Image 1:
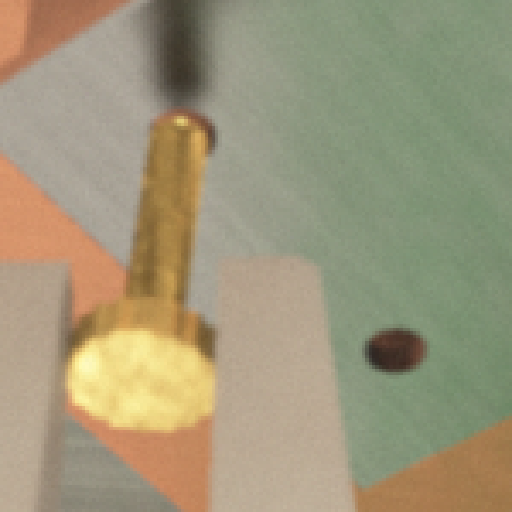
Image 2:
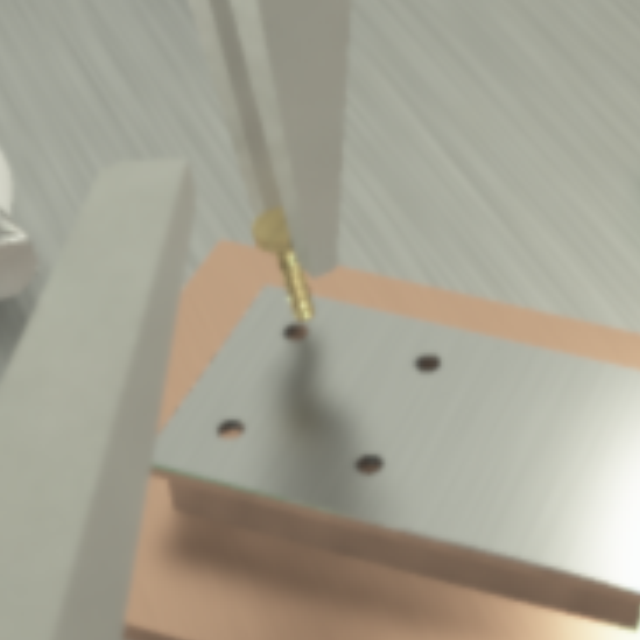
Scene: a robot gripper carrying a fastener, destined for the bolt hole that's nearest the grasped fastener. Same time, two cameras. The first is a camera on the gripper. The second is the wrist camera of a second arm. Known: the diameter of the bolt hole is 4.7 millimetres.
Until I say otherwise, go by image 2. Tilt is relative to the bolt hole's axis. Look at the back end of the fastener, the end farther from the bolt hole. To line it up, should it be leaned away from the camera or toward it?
Toward it

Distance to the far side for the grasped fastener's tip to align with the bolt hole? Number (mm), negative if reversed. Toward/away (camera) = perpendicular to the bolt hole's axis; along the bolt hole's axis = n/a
-1.0

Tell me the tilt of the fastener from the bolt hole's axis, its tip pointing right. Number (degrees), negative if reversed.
6

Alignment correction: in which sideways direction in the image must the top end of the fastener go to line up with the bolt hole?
Right
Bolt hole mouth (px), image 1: (182, 136)
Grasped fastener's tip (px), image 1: (178, 139)
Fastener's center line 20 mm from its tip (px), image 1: (144, 370)
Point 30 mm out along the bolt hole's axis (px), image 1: (166, 461)
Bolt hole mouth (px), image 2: (295, 332)
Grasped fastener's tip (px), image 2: (304, 314)
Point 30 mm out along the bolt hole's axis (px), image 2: (278, 200)
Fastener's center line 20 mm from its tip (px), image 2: (280, 227)
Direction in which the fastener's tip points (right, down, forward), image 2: [0.11, 0.77, 0.63]
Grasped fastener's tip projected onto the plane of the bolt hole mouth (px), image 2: (306, 327)
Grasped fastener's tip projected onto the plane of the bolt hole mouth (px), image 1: (180, 111)
